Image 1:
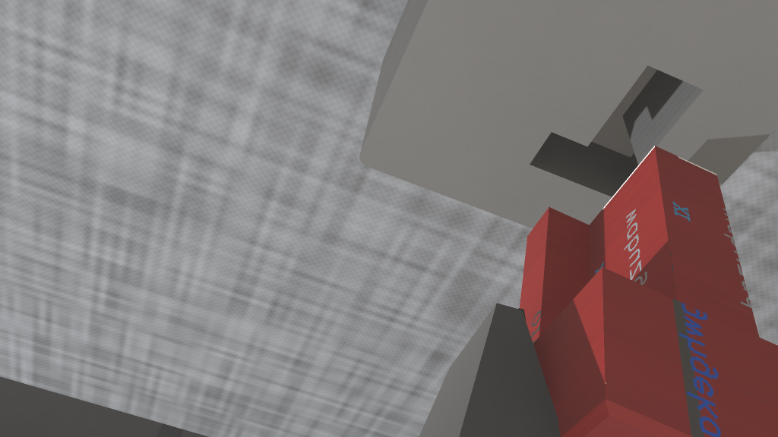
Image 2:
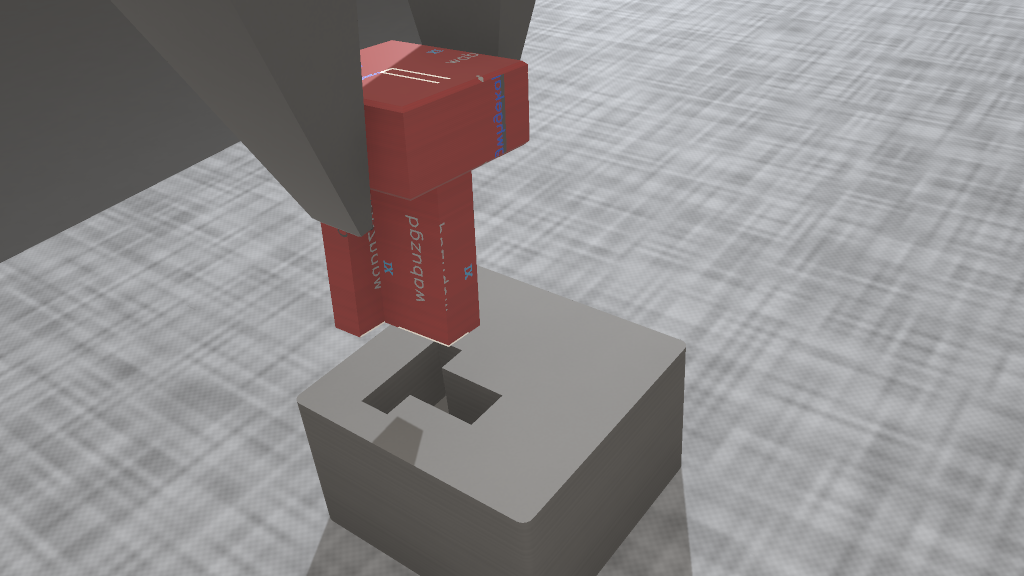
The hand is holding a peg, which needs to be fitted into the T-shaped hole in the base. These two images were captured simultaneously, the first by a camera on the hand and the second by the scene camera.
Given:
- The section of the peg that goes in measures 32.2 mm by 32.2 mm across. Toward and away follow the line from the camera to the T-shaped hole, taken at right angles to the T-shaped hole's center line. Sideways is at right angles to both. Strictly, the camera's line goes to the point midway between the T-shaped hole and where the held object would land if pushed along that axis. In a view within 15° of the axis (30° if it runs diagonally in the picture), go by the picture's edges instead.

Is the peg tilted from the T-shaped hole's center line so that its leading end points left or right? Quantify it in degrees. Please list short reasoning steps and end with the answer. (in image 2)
Leading end at (419, 319)
50 mm back along its center line: (403, 145)
If it were straight, that would be at (391, 155)
The difference has a component of 13.7 px right
At about 4.08 px/mm, that's 13.7 / 4.08 = 3.4 mm
Its tail end leans asin(3.4 / 50) = 4° that way, so its leading end points left
Answer: 4 deg left
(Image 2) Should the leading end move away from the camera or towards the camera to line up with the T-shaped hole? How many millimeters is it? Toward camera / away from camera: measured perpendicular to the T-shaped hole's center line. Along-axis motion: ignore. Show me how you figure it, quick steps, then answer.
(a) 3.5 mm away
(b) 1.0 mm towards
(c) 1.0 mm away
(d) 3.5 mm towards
Image 2: leading end at (419, 319), T-shaped hole at (442, 388)
Image 1: leading end at (635, 216), T-shaped hole at (629, 136)
Let g be the gap along the axis, d the offset away from image 2's camera, and s the offset to the right in image 2
s ≈ -3.2 mm
In image 2 it looks 19.9 mm out along the axis: 0.76 g + 0.65 d + 0.01 s = 19.9
In image 1 it looks -3.6 mm across the axis (right is positive): -1.0 d + 0.02 s = -3.6
Solving: g = 23.2 mm, d = 3.5 mm
Answer: d
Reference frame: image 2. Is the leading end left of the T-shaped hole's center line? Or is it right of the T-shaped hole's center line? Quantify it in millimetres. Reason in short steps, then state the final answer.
Leading end at (419, 319), T-shaped hole at (442, 388)
Gap along the axis ≈ 23.2 mm
Pushed straight in, it lands at (430, 382)
Its miss has a component of 11.2 px left
Scale that way ≈ 3.5 px/mm
Offset = 11.2 / 3.5 = 3.2 mm
Answer: 3.2 mm left
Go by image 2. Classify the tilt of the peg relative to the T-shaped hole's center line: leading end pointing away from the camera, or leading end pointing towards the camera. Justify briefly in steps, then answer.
If it were straight, the peg would be seen about 54° from end-on
It's seen about 60° from end-on
Its tail end leans 60 - 54 = 6° away from the camera, so its leading end points towards the camera
Answer: Towards
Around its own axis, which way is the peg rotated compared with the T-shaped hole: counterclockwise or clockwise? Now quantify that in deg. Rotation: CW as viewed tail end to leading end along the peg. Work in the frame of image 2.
1 deg counterclockwise
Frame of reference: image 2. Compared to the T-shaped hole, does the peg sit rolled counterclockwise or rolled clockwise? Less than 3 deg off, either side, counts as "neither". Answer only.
neither
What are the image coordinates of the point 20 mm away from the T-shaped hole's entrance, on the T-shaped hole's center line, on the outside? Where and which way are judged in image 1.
(646, 190)
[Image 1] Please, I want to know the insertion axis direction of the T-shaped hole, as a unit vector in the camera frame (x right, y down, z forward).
[0.10, -0.65, 0.76]
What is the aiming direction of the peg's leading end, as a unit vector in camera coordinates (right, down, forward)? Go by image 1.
[0.23, -0.62, 0.75]
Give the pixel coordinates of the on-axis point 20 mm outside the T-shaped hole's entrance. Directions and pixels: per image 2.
(433, 333)
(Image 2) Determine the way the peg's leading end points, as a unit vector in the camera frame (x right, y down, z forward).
[0.03, 0.88, 0.47]
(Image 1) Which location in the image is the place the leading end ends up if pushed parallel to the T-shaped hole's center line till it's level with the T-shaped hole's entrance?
(617, 152)
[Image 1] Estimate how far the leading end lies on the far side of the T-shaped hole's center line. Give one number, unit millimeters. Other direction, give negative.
3.2
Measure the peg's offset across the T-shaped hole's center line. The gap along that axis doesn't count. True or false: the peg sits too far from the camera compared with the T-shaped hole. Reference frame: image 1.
True
